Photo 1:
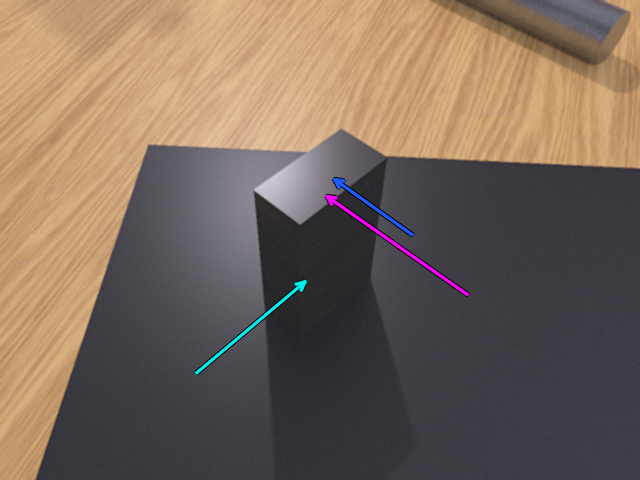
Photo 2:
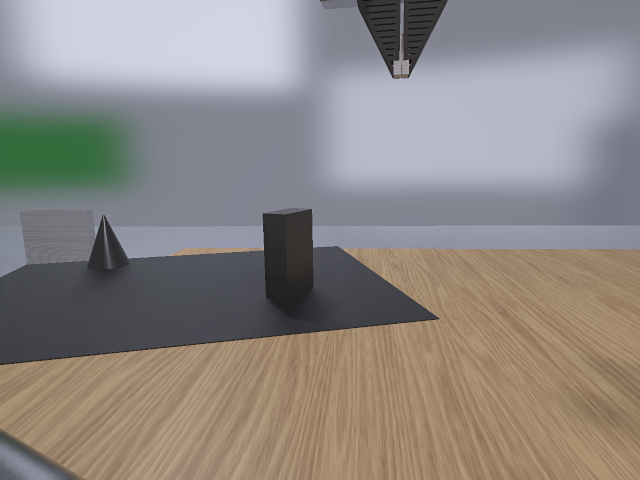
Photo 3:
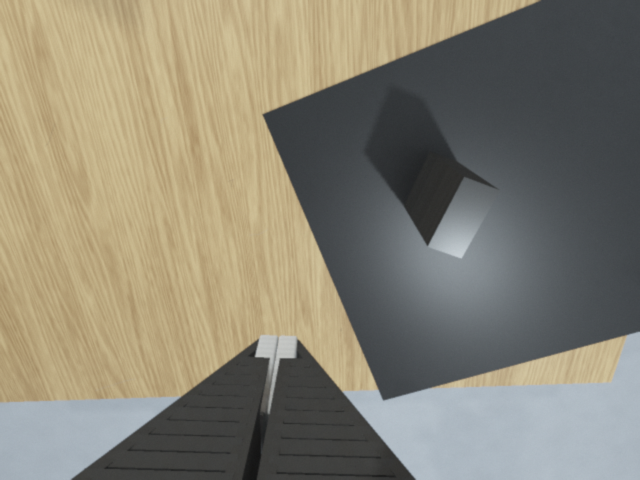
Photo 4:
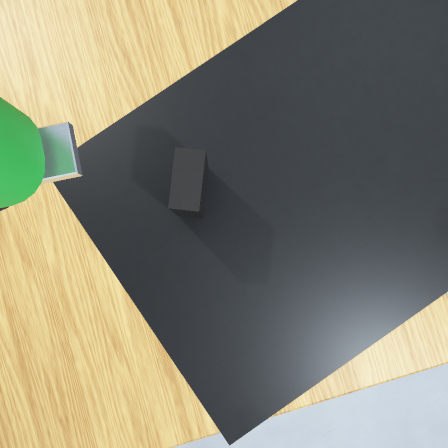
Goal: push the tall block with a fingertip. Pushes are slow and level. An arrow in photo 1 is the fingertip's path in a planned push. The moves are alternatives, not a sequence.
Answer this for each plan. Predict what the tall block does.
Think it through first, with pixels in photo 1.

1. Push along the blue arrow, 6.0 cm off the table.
Center of mass: (320, 239)
Path: (412, 234) to (334, 179)
The push is 6.0 cm up, and the edge of the base is 1.0 cm past the center of mass.
Tipping takes table friction over about 0.2, and most tables have more.
Answer: It starts to tip over.

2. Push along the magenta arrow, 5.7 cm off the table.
Center of mass: (320, 239)
Path: (467, 294) to (327, 196)
The push is 5.7 cm up, and the edge of the base is 1.0 cm past the center of mass.
Tipping takes table friction over about 0.2, and most tables have more.
Answer: It starts to tip over.
